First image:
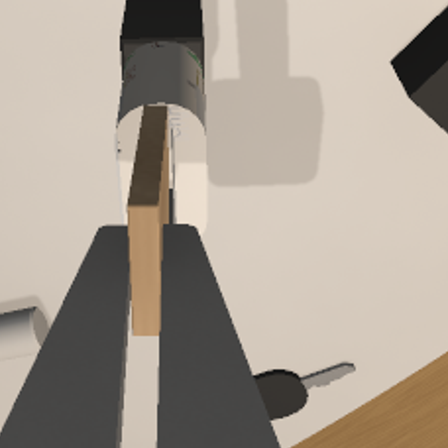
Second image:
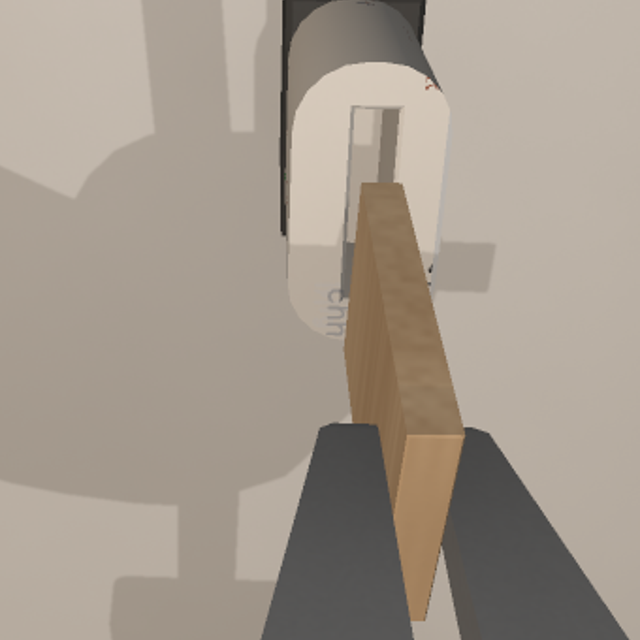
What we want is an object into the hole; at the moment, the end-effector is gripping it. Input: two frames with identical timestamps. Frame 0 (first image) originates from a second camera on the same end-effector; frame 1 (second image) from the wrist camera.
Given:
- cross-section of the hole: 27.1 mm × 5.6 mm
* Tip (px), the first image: (156,161)
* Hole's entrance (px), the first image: (160,182)
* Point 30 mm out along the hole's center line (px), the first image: (157,266)
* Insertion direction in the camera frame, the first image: [0.00, -0.49, 0.87]
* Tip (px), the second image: (371,270)
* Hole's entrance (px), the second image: (370,210)
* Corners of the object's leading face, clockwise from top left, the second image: (361,181), (402,182), (379,349), (343,348)
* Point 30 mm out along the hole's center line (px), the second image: (394,329)
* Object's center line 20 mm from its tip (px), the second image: (387,367)
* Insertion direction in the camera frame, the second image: [0.01, -0.51, 0.86]
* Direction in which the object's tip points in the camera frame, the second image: [-0.01, -0.60, 0.80]
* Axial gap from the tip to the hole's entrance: 3 mm
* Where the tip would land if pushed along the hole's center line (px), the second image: (369,260)
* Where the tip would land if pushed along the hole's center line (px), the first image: (157,154)

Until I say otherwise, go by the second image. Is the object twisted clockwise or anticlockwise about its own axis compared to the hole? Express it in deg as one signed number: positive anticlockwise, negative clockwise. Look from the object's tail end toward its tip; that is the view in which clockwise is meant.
-1

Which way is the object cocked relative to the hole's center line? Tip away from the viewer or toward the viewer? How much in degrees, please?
6° toward

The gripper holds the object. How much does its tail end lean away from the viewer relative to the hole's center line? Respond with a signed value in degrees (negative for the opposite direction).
6

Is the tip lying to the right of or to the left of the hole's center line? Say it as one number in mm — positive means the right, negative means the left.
-1

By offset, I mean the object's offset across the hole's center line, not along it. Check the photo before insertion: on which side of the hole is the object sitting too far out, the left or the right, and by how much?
The left, 1 mm

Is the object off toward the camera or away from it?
away

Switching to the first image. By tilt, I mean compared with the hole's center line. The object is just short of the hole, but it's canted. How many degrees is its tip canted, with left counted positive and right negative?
-2°

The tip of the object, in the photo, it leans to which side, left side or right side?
right
